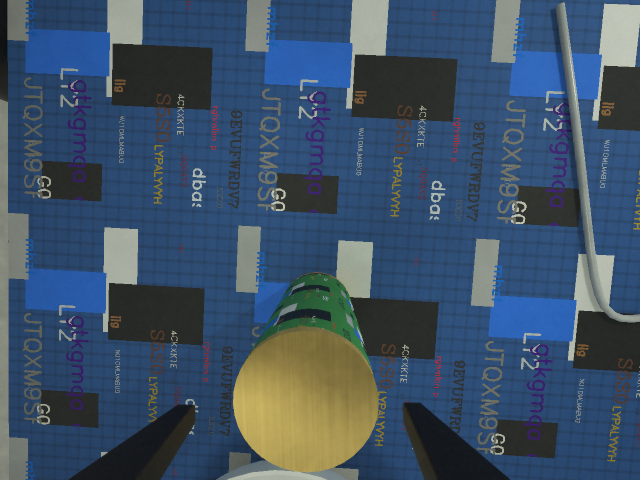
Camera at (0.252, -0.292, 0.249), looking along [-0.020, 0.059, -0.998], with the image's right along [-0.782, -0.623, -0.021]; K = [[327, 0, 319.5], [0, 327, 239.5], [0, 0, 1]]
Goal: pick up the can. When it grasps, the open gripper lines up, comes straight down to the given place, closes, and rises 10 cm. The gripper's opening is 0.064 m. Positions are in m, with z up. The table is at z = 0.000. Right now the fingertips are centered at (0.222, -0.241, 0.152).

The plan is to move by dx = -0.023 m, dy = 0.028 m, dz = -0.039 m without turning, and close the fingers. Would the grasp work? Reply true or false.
false
